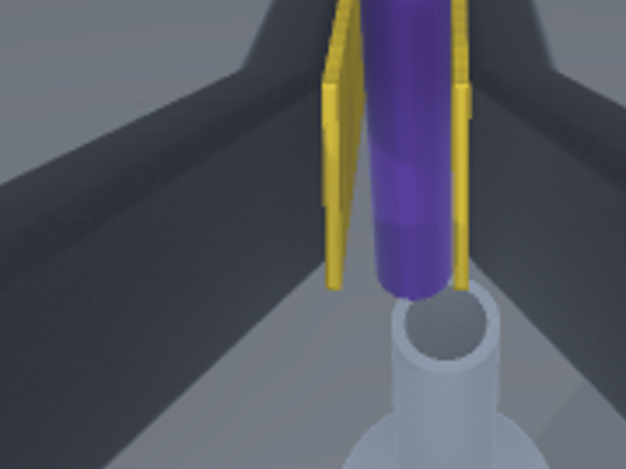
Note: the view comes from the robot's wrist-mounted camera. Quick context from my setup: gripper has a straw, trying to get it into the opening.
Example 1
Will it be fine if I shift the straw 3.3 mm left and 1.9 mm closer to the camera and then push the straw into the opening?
No. That move goes the wrong way. Move the straw 3.3 mm right and 1.9 mm closer to the camera. Then guide it straight in.
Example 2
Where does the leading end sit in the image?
(414, 265)
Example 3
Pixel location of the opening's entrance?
(445, 322)
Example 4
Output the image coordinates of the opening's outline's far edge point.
(445, 285)
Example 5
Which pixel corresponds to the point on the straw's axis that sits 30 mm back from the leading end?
(407, 64)
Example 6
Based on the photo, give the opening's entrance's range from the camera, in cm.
15.6 cm
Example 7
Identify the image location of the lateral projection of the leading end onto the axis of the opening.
(445, 281)
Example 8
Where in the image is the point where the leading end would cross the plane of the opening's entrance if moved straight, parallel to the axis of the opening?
(415, 306)
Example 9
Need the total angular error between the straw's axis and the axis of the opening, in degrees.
1°
